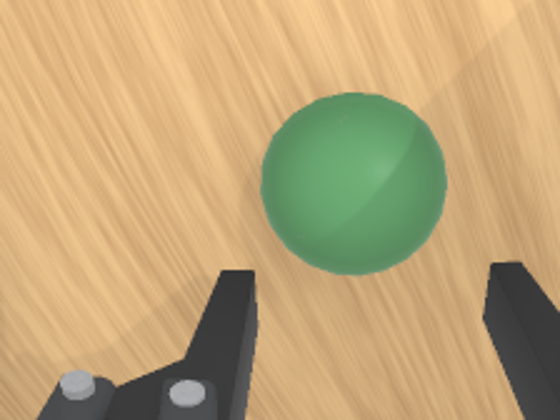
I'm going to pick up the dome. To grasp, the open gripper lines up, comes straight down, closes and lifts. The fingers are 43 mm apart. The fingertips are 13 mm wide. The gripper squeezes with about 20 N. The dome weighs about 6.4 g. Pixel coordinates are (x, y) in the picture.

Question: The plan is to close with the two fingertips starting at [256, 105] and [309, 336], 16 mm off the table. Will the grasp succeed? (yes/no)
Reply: no
